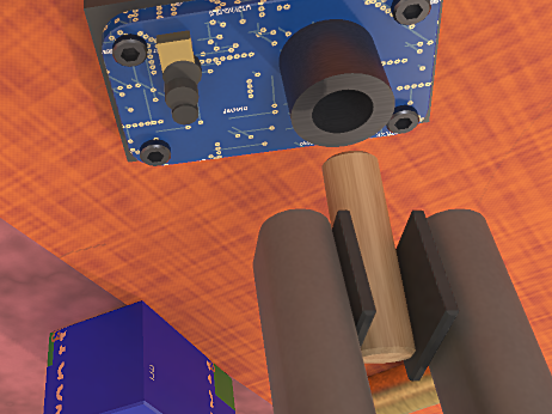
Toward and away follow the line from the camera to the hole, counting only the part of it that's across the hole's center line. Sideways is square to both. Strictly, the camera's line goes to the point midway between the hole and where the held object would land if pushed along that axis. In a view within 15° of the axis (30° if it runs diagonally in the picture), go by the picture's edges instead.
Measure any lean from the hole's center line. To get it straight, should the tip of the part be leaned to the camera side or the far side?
Lean it 17° to the far side.
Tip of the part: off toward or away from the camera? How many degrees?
Toward, 17°
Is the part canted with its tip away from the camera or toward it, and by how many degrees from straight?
Tip toward the camera, 17°
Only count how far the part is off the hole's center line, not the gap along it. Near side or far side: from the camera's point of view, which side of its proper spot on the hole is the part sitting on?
Far side
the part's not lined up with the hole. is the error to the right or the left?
to the left
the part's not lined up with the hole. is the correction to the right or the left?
to the right
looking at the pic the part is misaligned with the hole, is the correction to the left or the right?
to the right
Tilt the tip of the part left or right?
Left
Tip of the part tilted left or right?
Right
